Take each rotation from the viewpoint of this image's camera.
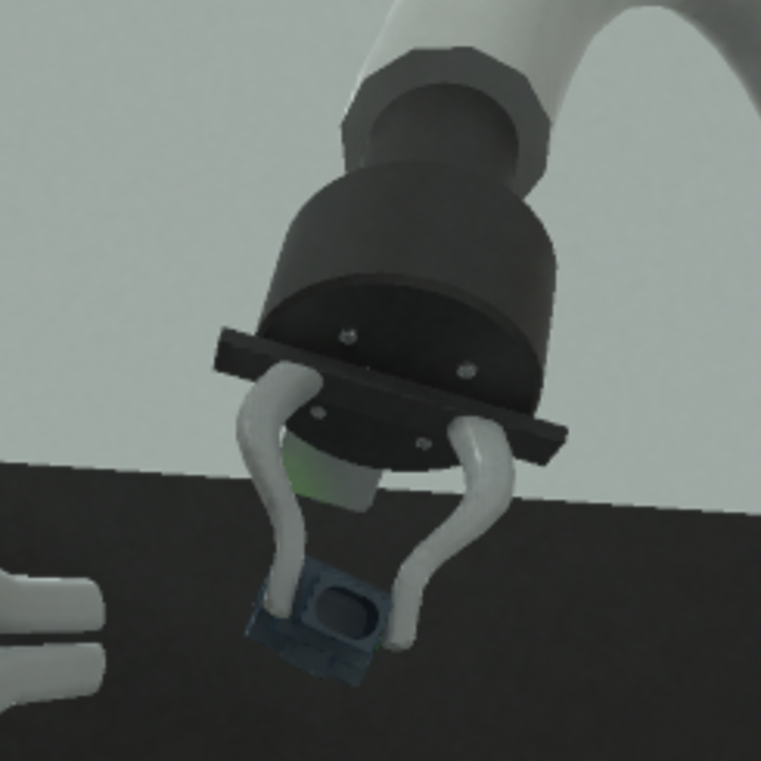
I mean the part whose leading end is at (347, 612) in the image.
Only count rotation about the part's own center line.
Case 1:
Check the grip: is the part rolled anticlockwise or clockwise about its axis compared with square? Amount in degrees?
9 degrees clockwise
